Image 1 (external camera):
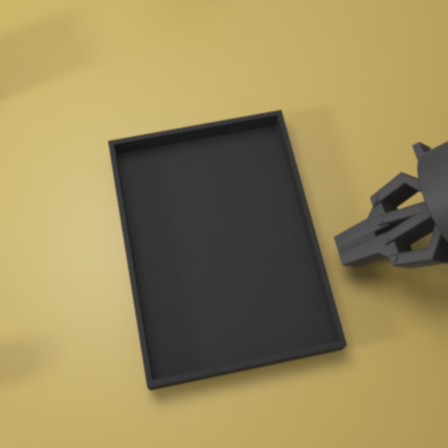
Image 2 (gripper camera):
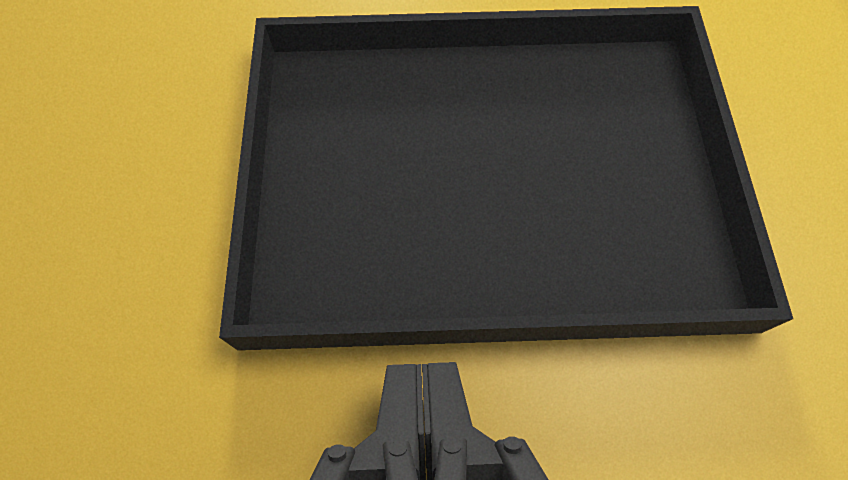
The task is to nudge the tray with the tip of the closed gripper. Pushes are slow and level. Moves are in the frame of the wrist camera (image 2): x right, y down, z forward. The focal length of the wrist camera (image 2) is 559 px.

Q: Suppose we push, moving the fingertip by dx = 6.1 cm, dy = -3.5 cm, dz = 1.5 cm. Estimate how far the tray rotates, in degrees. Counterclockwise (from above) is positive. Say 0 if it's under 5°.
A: 13

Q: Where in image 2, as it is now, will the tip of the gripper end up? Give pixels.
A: [597, 280]

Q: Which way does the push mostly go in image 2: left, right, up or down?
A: right

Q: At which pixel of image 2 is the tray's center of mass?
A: [487, 169]

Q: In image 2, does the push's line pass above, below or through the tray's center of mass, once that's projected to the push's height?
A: Below it
